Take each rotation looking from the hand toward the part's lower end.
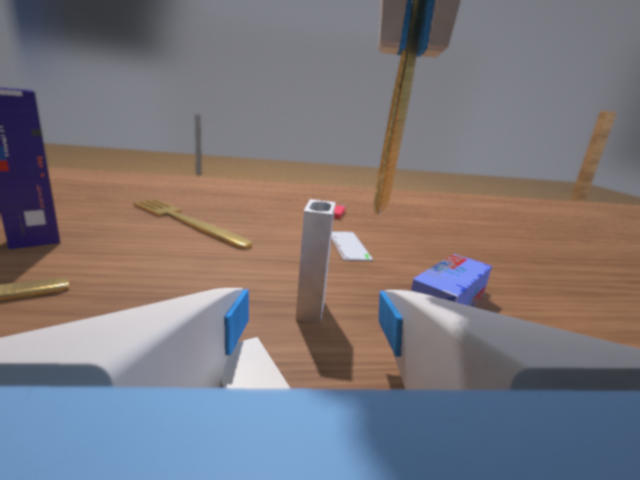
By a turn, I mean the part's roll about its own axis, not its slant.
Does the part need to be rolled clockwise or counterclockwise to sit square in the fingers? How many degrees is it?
Counterclockwise, 27 degrees

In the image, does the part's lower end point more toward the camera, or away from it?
Away
